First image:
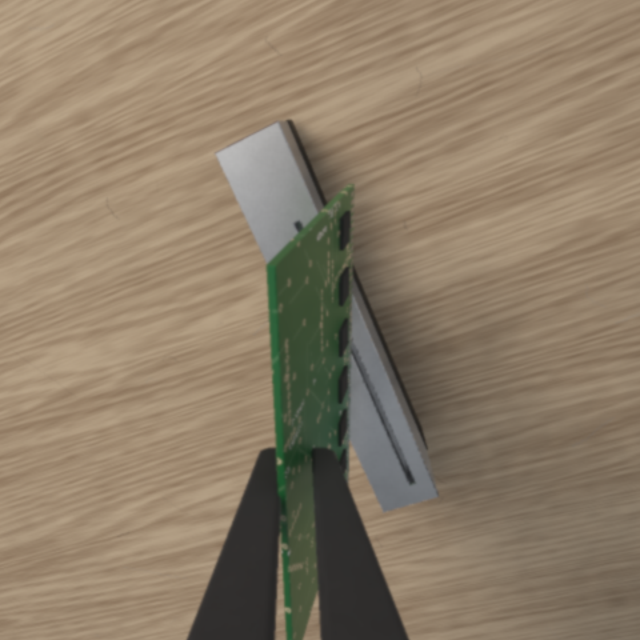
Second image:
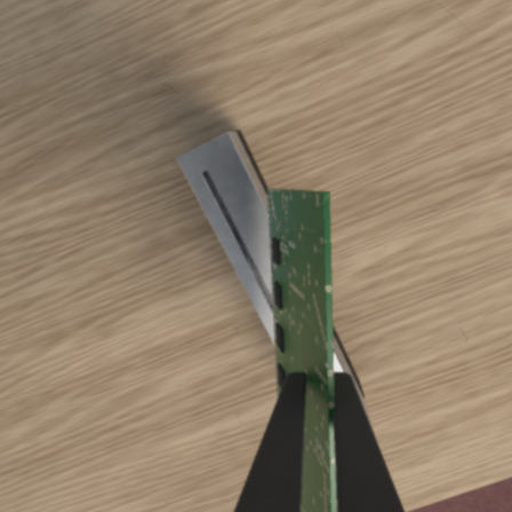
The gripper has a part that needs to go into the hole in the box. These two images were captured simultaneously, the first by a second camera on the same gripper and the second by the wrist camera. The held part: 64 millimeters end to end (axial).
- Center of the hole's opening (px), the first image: (359, 363)
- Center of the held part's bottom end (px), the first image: (348, 354)
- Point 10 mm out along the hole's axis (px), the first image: (360, 376)
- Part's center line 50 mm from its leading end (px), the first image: (301, 463)
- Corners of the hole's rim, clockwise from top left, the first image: (296, 230), (302, 227), (413, 478), (407, 479)
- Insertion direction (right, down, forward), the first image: [0.12, -0.35, 0.93]
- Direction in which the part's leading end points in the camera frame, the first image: [0.32, -0.43, 0.84]
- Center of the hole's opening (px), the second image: (265, 292)
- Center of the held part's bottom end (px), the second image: (275, 328)
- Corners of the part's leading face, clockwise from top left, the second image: (267, 195), (272, 195), (283, 447), (279, 448)
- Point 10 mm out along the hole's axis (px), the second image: (264, 301)
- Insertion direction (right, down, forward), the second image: [-0.02, -0.29, 0.96]
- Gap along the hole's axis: 14.0 mm
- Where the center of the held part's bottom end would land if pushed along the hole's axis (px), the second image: (276, 314)
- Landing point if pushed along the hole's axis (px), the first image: (347, 337)

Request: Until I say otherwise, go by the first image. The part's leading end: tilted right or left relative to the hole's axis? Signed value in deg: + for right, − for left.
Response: 12

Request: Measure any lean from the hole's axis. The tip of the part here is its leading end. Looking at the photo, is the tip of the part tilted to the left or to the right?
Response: To the right.

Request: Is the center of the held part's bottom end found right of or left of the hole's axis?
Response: Left

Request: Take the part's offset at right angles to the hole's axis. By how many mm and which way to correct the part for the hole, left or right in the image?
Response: 2.9 mm right

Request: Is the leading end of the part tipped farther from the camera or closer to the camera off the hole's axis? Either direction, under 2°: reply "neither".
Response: Closer

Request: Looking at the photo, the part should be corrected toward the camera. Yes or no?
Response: No

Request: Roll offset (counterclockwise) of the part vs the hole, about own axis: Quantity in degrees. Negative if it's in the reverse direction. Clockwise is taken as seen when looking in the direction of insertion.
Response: -23

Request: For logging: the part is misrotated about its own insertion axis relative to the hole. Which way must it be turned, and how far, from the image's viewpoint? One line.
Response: counterclockwise 23 degrees

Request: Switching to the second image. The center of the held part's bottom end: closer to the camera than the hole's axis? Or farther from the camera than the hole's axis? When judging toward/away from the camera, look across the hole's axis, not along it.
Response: Farther
